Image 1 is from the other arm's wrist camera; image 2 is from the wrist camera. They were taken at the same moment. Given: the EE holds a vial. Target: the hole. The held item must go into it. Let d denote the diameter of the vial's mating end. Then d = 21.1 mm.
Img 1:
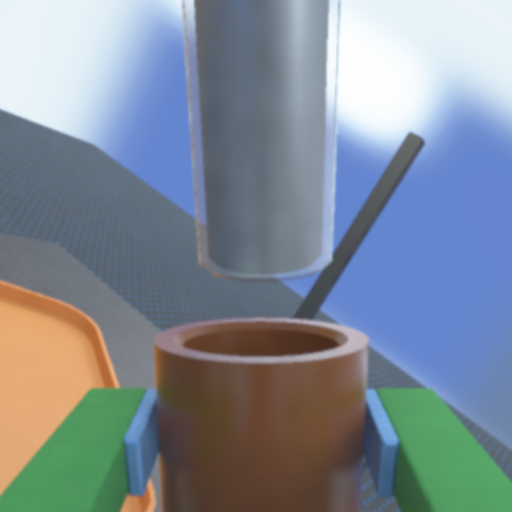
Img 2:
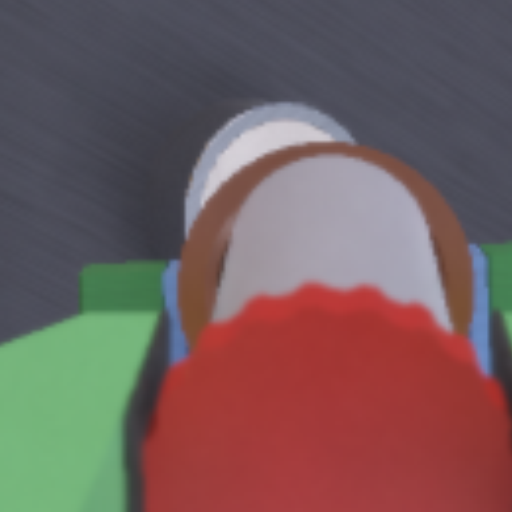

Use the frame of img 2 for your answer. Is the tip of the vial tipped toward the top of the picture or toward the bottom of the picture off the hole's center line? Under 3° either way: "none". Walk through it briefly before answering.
Tip at (330, 252)
50 mm back along its center line: (330, 395)
If it were straight, that would be at (335, 271)
The difference has a component of 124.9 px toward the bottom of the picture
At about 12.58 px/mm, that's 124.9 / 12.58 = 9.9 mm
Its rear end leans asin(9.9 / 50) = 11° that way, so its tip points toward the top of the picture
Final answer: Up

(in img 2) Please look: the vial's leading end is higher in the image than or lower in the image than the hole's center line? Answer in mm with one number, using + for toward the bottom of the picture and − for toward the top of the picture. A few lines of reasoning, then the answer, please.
Tip at (330, 252), hole at (326, 291)
Gap along the axis ≈ 10.8 mm
Pushed straight in, it lands at (329, 250)
Its miss has a component of 41.6 px toward the top of the picture
Scale that way ≈ 8.96 px/mm
Offset = 41.6 / 8.96 = 4.6 mm
Final answer: -4.6
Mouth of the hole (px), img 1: (260, 336)
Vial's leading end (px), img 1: (265, 263)
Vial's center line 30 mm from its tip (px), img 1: (262, 49)
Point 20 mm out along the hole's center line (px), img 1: (261, 203)
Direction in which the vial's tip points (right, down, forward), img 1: [0.02, 0.89, 0.45]
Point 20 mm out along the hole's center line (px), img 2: (327, 301)
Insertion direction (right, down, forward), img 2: [-0.01, -0.11, 0.99]
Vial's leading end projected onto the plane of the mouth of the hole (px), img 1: (264, 330)

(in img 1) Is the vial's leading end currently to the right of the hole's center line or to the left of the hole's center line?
Right

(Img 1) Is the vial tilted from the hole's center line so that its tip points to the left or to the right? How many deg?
Right, 1°
